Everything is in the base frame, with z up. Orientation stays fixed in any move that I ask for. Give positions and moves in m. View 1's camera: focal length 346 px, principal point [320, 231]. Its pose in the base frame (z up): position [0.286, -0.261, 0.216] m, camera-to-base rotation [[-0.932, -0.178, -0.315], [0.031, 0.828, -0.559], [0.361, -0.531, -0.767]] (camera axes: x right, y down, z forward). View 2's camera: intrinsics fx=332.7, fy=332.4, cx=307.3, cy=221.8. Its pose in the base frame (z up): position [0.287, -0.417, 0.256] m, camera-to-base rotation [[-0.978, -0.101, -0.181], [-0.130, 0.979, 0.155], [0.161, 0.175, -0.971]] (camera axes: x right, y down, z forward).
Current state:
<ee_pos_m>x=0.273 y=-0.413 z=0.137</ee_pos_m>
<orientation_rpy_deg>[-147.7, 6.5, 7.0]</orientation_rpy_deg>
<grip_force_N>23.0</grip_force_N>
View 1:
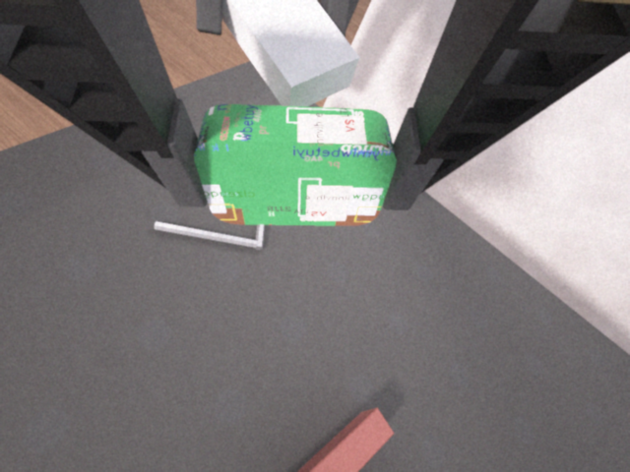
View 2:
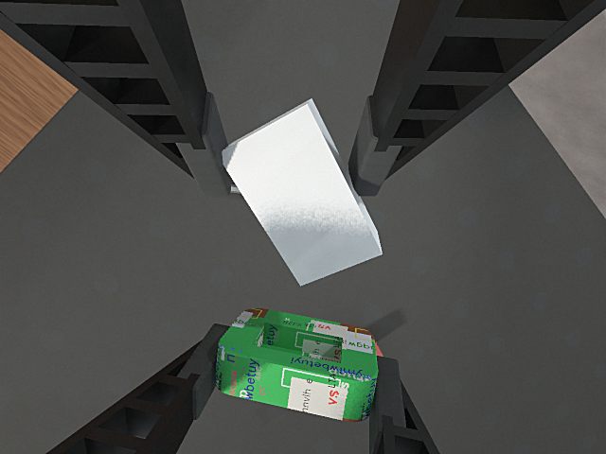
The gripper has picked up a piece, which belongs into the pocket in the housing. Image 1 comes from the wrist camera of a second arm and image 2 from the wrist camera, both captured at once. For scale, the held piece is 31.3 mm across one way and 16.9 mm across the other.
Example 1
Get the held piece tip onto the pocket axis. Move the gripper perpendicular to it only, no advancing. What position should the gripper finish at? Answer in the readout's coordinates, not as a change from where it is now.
x=0.283 y=-0.413 z=0.134
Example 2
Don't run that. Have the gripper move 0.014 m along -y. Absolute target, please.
x=0.273 y=-0.427 z=0.137
